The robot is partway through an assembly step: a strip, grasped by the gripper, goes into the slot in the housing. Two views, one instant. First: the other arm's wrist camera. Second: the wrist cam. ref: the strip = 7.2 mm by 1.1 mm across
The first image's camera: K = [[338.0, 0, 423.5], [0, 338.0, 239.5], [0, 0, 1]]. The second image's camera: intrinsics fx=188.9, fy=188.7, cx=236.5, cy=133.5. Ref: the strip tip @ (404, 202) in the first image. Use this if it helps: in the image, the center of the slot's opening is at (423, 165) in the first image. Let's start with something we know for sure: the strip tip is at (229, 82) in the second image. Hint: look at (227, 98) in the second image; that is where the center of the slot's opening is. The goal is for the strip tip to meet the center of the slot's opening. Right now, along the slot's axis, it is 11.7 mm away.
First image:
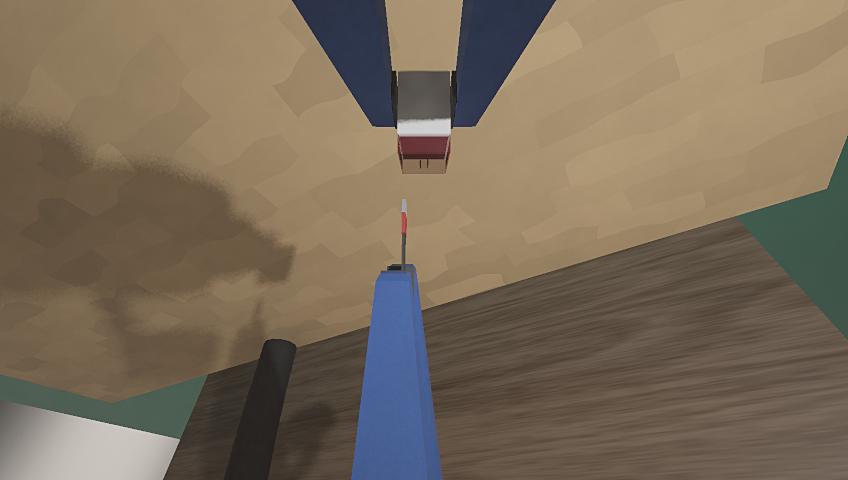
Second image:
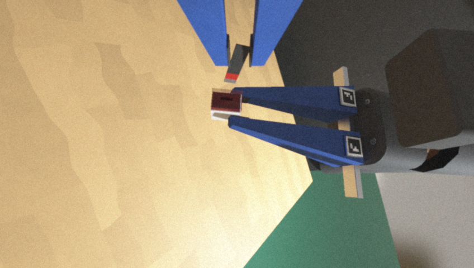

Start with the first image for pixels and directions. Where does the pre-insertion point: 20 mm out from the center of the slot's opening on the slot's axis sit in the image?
(423, 230)

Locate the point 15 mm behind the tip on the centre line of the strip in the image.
(403, 252)

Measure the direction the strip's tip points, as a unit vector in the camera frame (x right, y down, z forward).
[0.01, -0.98, 0.21]

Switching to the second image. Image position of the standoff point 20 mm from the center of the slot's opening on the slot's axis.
(229, 83)

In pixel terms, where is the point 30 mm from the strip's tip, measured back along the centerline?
(242, 49)

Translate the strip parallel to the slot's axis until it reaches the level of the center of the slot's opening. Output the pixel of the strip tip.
(228, 91)

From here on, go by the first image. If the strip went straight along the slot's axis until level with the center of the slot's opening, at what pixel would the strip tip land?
(404, 164)

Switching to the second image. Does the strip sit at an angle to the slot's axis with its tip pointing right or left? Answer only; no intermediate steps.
Left

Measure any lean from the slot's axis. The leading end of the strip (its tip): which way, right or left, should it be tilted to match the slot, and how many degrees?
Right, 7°

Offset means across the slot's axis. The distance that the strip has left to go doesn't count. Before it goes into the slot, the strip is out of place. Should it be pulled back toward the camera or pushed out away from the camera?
Pulled back

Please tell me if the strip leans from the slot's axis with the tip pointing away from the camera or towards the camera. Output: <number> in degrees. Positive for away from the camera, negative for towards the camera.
-1

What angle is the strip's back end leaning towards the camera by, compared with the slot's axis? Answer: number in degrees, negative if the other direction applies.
-1

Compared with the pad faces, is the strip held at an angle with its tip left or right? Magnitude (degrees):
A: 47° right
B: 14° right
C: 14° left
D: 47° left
C
